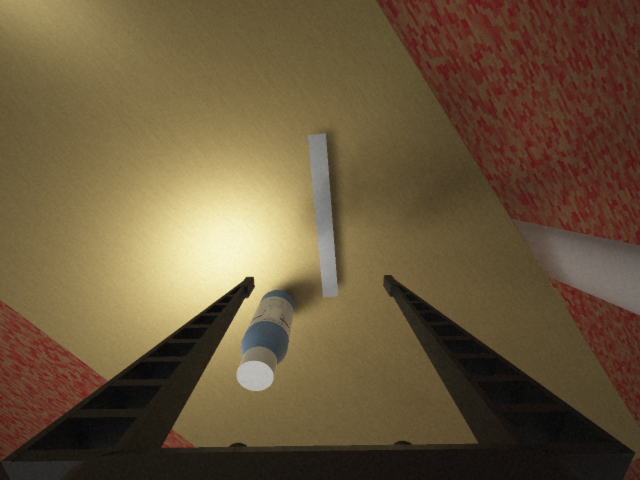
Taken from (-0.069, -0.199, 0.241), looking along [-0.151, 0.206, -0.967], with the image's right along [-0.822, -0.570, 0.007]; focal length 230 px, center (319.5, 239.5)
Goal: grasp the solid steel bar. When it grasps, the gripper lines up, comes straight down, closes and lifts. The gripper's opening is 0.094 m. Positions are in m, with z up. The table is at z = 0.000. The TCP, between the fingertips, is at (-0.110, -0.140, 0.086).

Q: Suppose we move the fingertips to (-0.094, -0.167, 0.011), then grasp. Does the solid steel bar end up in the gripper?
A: Yes.

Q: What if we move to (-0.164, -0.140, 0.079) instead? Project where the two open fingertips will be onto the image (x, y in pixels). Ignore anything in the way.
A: (315, 313) and (433, 311)

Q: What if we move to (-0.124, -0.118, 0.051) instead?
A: (266, 290) and (369, 289)

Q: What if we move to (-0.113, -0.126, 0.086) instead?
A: (249, 297) and (375, 296)

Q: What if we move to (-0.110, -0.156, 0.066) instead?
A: (272, 254) and (389, 253)

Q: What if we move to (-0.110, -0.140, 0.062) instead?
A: (262, 269) and (375, 268)

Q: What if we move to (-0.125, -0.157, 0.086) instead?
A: (285, 273) and (414, 272)

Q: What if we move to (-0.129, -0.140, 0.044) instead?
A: (284, 272) and (386, 271)

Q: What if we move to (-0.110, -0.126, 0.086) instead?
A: (245, 296) and (371, 294)
